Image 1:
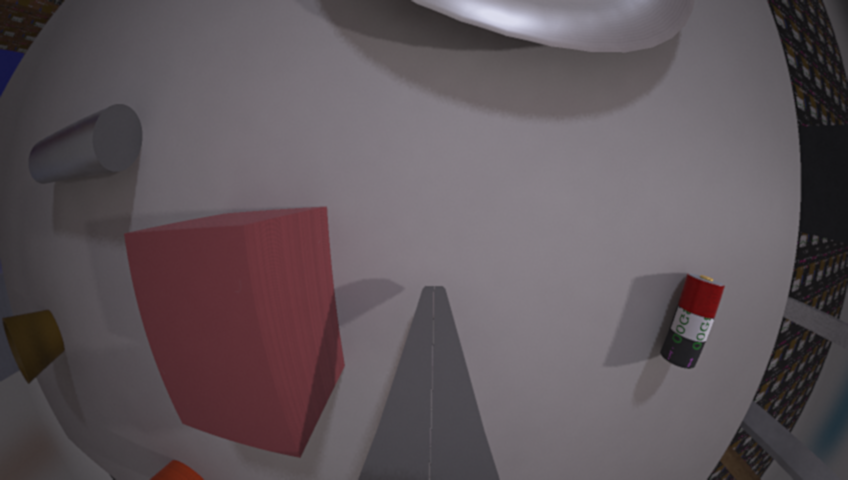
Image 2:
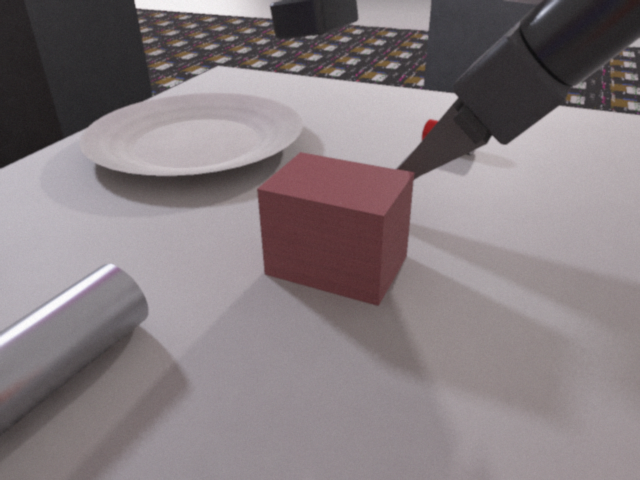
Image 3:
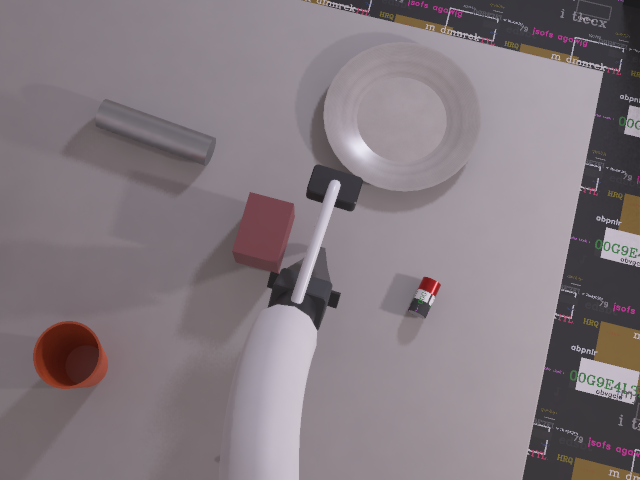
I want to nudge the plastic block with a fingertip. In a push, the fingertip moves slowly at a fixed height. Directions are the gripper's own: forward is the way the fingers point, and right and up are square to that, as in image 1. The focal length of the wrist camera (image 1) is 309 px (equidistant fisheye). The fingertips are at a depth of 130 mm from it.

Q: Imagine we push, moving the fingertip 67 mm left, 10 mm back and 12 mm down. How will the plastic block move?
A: It slides, and turns clockwise by about 35° (seen from above).

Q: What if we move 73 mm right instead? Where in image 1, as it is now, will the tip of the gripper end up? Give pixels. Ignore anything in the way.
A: [591, 287]
